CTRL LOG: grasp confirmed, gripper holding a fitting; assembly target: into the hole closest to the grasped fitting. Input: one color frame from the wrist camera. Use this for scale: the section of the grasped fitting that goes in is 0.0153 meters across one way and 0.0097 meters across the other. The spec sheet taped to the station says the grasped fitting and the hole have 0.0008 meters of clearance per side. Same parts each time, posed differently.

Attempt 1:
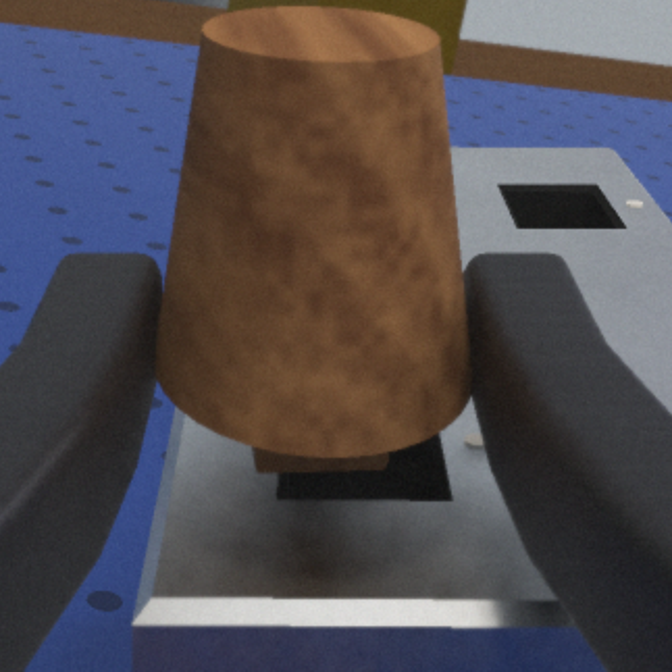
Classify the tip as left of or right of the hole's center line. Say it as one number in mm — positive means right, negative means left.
-4.0
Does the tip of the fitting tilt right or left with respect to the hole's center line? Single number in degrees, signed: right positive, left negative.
-1
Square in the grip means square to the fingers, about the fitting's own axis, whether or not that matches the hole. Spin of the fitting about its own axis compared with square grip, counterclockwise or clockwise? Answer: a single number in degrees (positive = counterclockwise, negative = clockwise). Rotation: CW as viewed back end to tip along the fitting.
7
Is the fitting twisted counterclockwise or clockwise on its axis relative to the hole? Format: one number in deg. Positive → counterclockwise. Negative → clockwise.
7
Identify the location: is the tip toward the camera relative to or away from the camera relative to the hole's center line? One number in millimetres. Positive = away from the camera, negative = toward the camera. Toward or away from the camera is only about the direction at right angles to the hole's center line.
-3.3
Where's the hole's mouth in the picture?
(360, 443)
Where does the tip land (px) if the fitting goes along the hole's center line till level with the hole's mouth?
(309, 461)
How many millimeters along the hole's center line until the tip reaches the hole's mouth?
2.8 mm

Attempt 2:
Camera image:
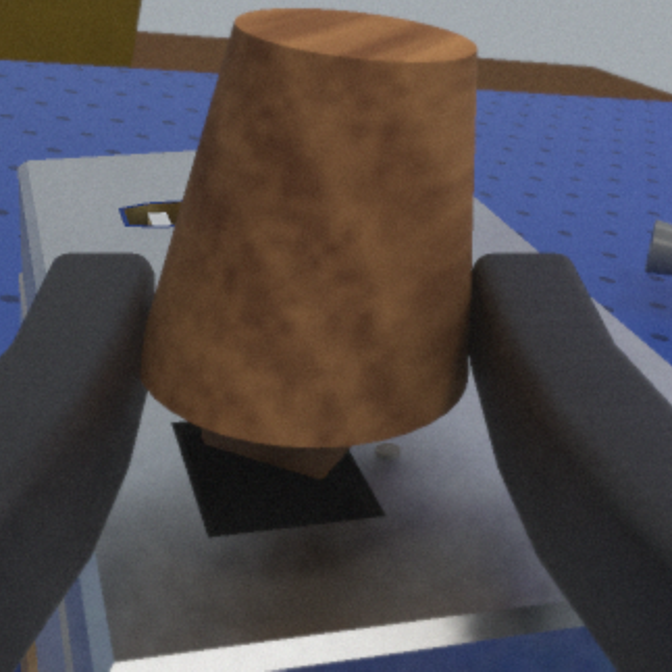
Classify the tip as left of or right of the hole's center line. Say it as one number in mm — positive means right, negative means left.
2.0
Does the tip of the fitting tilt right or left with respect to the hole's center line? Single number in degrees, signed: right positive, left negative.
-8
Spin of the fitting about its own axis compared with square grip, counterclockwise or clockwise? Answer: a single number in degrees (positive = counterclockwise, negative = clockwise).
-20
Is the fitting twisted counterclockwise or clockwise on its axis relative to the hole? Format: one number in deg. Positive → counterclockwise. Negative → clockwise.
-34
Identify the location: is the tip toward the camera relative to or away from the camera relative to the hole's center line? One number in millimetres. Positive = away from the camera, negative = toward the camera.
0.9
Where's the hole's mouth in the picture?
(271, 466)
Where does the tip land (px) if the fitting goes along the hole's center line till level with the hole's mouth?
(297, 460)
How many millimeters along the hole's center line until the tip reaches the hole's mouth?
2.8 mm

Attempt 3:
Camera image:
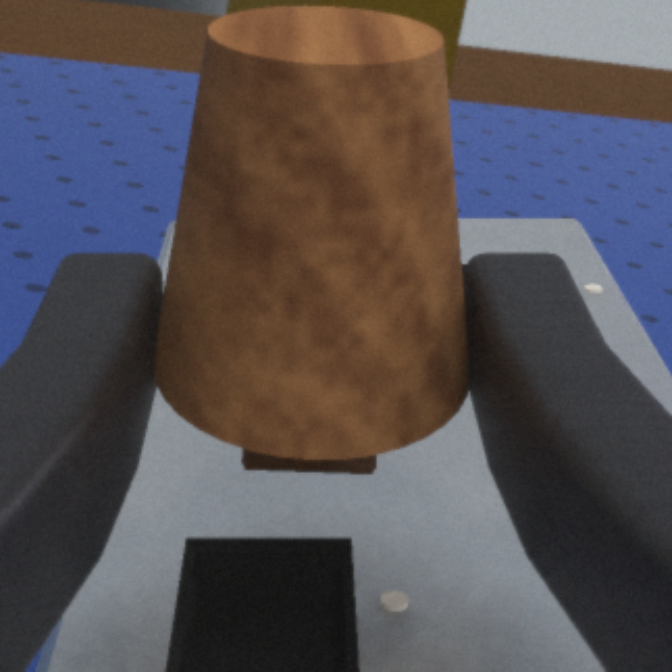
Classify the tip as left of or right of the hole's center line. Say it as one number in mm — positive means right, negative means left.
3.2
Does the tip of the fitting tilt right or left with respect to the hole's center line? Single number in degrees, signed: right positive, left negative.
-2
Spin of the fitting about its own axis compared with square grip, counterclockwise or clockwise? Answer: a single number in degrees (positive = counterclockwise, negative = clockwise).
0
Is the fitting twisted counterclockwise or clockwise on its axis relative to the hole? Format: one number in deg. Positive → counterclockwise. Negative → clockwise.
0
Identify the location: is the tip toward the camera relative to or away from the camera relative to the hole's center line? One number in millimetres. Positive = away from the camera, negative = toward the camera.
9.4
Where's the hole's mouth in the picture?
(265, 603)
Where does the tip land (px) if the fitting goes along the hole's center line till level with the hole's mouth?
(308, 536)
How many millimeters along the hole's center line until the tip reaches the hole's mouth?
9.1 mm

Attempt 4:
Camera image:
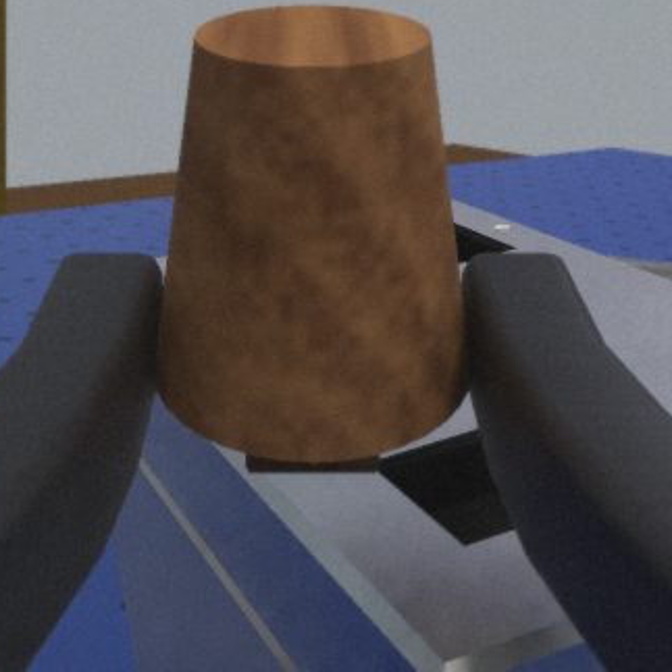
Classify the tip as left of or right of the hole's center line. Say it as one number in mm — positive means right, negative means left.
-12.8
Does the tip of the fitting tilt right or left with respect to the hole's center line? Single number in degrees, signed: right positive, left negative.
-9
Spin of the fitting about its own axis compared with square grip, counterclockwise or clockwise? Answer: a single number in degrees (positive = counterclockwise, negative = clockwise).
0
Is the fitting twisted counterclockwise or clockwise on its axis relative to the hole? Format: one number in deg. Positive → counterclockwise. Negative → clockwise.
-21
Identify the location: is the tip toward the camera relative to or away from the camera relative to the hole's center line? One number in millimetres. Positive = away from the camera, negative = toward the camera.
-3.8
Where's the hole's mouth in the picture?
(484, 478)
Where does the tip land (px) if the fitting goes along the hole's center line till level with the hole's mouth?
(327, 522)
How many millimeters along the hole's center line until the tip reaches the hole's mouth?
7.8 mm

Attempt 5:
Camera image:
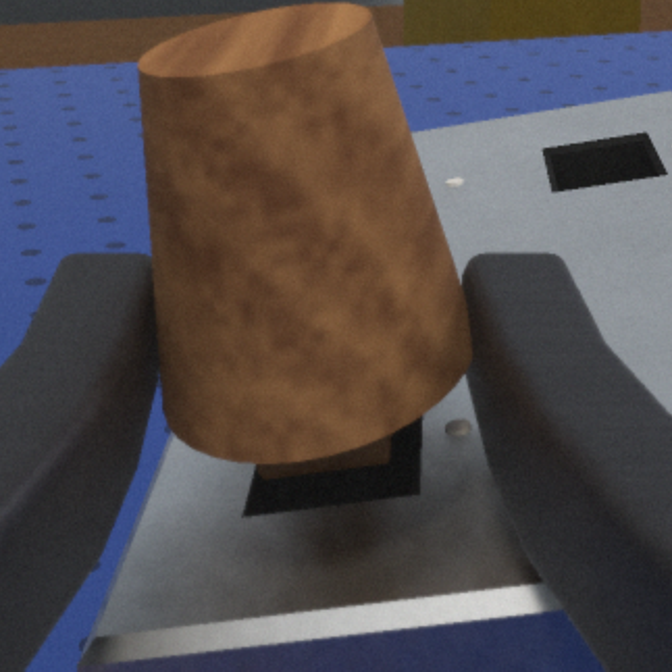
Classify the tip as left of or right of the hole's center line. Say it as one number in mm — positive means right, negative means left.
-0.1
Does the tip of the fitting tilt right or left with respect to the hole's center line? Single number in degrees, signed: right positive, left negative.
0
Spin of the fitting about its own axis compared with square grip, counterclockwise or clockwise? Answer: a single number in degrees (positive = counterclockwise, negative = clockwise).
-6
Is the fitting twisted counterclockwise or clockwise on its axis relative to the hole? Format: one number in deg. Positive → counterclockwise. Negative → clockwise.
0
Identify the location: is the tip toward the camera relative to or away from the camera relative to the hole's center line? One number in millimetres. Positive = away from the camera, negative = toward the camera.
0.0
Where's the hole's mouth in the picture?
(339, 445)
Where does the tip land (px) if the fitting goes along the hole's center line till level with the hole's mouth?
(337, 446)
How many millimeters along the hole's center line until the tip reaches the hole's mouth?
1.6 mm
